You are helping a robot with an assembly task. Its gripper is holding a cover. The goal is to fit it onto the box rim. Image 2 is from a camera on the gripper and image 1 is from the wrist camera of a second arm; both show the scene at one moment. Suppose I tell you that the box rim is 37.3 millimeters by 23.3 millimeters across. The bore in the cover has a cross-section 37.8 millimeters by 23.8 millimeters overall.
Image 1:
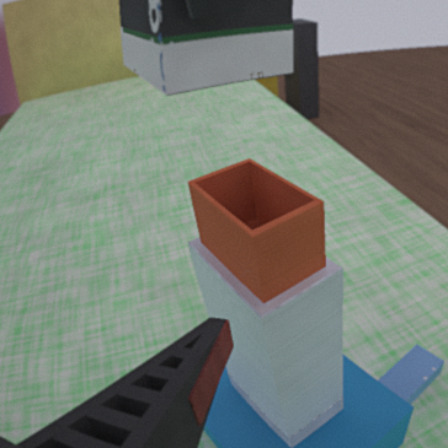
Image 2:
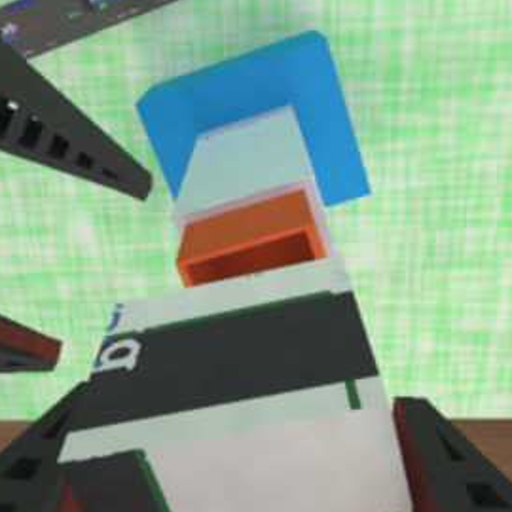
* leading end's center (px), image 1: [196, 67]
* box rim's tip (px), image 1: [250, 191]
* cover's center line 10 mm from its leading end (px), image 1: [194, 26]
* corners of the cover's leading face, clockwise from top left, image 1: [124, 65], [215, 50], [292, 73], [166, 96]
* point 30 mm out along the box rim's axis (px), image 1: [239, 89]
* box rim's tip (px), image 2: [256, 281]
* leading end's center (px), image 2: [245, 340]
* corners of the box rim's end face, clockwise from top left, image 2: [174, 263], [312, 223], [338, 299], [205, 335]
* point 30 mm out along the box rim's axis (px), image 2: [257, 359]
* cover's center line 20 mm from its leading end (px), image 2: [245, 428]
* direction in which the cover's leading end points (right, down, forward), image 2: [0.04, -0.35, 0.94]
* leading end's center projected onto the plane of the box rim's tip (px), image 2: [247, 245]
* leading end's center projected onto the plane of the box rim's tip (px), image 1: [216, 203]
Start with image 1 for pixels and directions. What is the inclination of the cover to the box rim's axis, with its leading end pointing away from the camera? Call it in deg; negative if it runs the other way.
-1
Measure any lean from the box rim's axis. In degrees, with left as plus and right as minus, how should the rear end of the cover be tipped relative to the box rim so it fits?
+2°
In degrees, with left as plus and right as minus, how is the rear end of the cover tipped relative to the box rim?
-2°
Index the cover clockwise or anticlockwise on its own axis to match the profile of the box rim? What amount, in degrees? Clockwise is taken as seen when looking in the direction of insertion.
4° anticlockwise
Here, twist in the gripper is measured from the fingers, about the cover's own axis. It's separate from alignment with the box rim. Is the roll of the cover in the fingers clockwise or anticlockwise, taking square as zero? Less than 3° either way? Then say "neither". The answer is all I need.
anticlockwise
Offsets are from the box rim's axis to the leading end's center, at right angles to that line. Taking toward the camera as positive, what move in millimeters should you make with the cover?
-3.8 mm
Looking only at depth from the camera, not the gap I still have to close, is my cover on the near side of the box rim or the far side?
It's on the near side.
